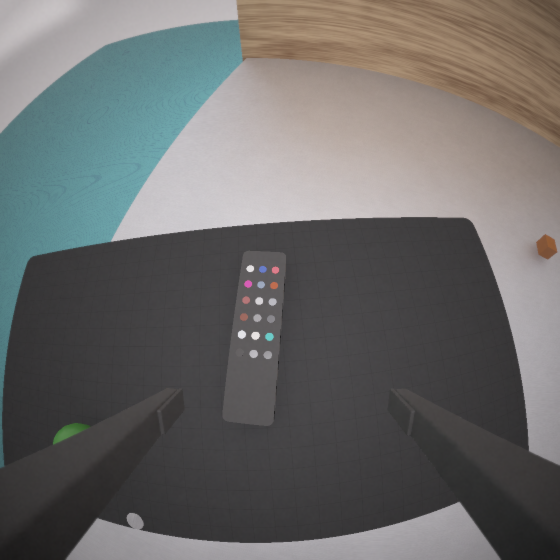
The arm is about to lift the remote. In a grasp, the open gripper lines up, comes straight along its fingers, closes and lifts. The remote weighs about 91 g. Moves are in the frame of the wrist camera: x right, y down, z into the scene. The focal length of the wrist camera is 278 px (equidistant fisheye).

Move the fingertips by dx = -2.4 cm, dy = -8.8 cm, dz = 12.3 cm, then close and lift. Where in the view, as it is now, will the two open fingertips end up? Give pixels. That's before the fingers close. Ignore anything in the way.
(202, 246) and (312, 245)

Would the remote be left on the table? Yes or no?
Yes
